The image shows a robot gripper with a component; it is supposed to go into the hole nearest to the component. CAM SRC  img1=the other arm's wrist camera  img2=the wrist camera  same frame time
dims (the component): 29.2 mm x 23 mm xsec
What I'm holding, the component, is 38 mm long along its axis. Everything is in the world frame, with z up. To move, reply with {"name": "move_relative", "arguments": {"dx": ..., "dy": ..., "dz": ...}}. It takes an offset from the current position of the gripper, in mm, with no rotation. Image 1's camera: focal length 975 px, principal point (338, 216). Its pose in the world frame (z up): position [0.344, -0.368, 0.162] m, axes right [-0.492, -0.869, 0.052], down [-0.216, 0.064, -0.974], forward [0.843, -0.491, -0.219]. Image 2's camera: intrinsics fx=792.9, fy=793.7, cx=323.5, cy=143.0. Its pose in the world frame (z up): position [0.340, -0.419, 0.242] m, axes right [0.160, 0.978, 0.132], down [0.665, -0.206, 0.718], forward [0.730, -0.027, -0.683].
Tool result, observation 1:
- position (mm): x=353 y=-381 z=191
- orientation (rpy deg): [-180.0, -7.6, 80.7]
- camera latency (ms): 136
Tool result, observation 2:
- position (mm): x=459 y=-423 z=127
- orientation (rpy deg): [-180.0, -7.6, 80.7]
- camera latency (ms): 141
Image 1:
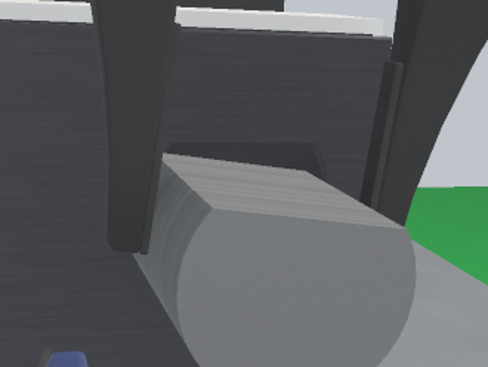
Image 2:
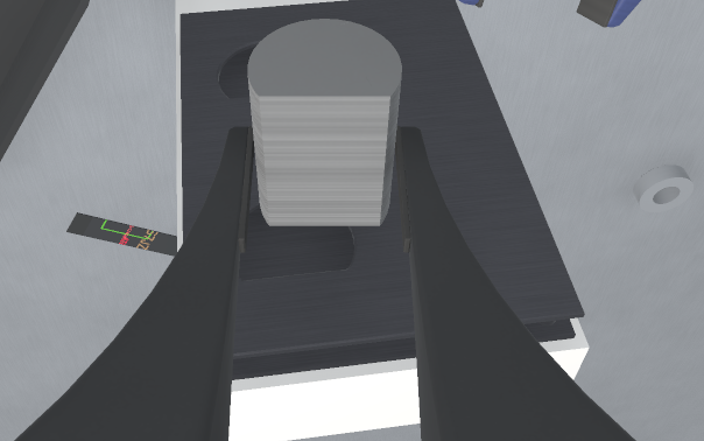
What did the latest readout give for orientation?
[-180.0, -7.6, 80.7]
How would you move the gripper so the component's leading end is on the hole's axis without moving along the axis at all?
{"name": "move_relative", "arguments": {"dx": -1, "dy": -8, "dz": -1}}
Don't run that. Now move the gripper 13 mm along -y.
{"name": "move_relative", "arguments": {"dx": 0, "dy": -13, "dz": 0}}
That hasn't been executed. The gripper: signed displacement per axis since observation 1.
x=106 y=-42 z=-64
